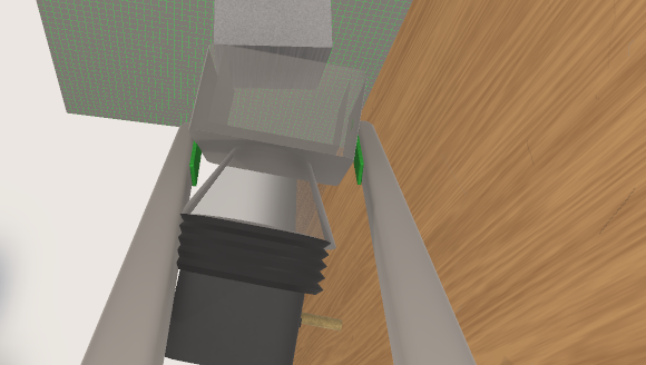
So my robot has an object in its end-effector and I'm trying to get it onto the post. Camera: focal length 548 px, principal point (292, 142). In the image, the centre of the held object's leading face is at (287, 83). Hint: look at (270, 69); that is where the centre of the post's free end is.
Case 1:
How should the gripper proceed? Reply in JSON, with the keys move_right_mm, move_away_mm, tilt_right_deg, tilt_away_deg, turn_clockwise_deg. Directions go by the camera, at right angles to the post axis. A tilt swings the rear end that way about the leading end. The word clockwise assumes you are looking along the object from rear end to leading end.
{"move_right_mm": -3.7, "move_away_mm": 5.0, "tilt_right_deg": 11, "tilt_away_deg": -2, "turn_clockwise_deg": 4}
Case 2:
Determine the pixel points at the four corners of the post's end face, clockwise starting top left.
(213, 44), (332, 47), (316, 89), (218, 87)
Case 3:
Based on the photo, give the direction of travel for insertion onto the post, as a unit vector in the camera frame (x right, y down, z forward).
[-0.02, -0.96, 0.26]
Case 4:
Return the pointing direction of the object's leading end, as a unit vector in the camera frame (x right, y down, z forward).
[0.18, -0.95, 0.24]
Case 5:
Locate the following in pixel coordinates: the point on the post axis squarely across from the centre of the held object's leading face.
(270, 91)
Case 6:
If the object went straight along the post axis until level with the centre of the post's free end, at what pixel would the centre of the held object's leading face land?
(286, 60)
